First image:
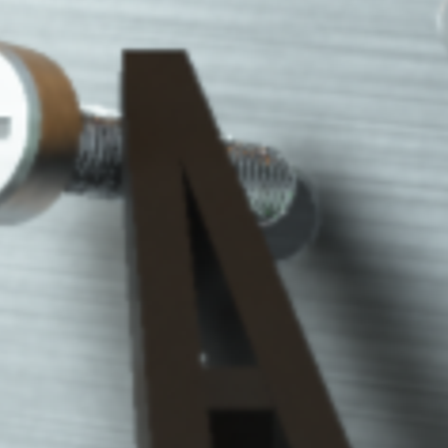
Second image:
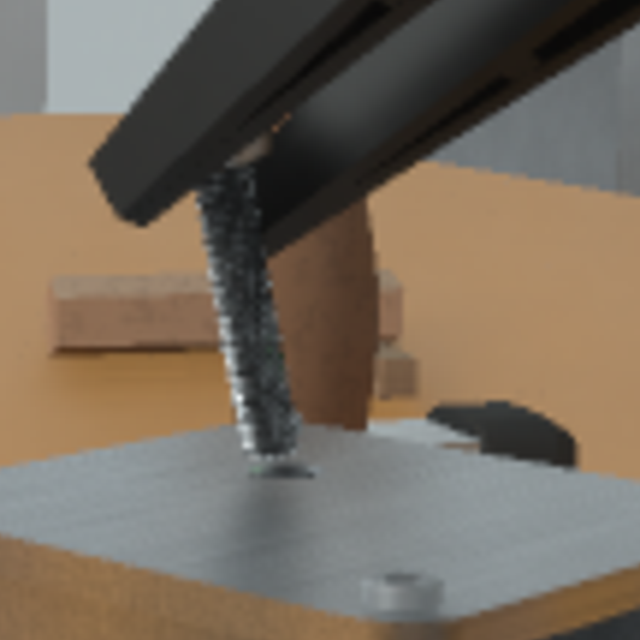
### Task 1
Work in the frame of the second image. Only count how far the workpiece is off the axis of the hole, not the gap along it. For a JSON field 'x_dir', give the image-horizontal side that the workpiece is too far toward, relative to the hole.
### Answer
left
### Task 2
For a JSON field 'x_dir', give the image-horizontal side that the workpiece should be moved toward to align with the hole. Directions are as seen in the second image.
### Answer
right
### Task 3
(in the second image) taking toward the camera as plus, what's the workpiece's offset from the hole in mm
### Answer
-1 mm
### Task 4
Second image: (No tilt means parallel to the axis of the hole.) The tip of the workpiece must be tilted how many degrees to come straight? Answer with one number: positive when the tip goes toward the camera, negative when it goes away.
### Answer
+15.2°
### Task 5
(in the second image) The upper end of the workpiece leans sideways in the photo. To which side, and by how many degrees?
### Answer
Left, 10.2°
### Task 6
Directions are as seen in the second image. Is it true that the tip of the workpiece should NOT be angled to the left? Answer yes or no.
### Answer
no
